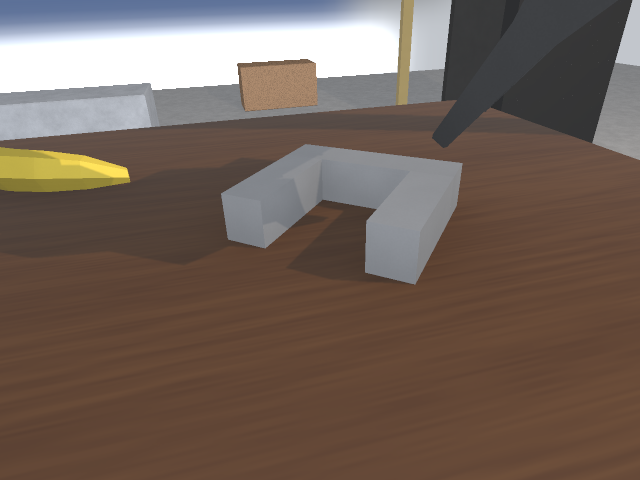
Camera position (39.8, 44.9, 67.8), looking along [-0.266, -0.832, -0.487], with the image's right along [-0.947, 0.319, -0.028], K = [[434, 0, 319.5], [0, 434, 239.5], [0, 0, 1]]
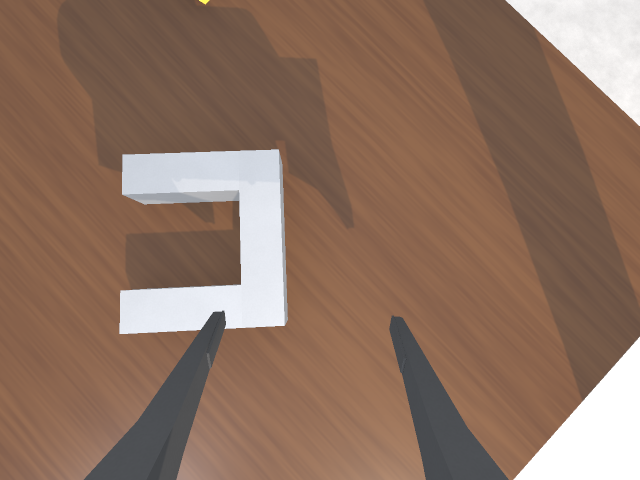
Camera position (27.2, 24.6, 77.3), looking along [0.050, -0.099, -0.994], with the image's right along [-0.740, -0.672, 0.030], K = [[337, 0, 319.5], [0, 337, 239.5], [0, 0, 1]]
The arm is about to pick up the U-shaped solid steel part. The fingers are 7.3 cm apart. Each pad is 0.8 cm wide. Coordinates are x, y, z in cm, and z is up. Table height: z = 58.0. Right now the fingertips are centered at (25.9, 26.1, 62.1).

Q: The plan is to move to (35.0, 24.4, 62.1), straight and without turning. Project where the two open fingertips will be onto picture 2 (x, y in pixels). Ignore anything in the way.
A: (108, 155) and (267, 161)

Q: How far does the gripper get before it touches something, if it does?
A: All the way
